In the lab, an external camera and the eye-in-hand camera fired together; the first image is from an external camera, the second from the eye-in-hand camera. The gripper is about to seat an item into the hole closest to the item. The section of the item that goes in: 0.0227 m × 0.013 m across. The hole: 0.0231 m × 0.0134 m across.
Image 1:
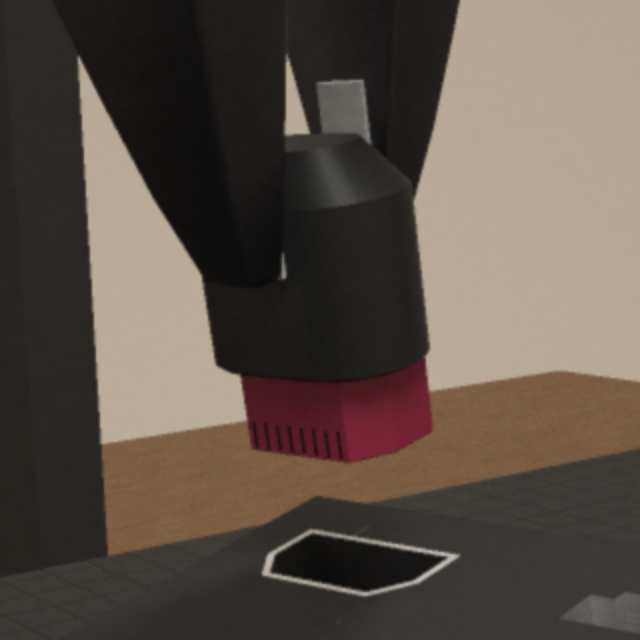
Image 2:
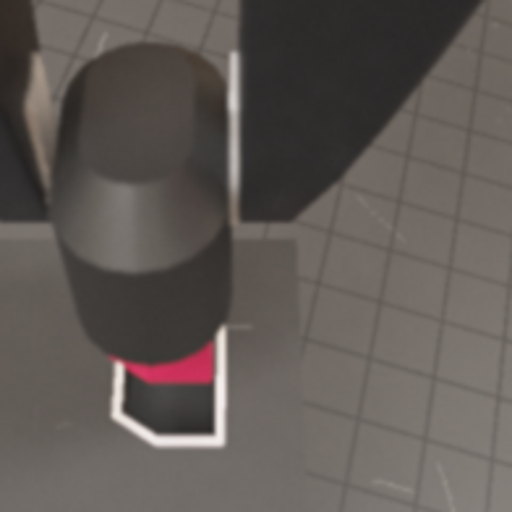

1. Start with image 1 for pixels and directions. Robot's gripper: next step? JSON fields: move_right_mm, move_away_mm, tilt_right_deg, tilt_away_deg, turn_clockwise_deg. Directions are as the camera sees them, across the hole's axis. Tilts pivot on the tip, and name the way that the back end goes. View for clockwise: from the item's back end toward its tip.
{"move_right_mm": 0.1, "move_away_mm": 0.0, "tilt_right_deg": 0, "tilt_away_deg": 0, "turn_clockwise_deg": 0}
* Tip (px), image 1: (331, 440)
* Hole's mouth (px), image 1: (348, 563)
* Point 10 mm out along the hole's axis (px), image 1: (338, 492)
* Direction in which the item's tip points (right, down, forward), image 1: [0.15, 0.92, 0.36]
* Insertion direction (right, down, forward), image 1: [0.15, 0.92, 0.35]
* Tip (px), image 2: (162, 300)
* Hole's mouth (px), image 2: (170, 359)
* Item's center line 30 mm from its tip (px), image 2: (144, 158)
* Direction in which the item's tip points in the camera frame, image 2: [0.00, 0.57, 0.82]
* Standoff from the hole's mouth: 17.2 mm
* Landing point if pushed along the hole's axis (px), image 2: (170, 359)
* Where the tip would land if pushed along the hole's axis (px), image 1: (347, 563)
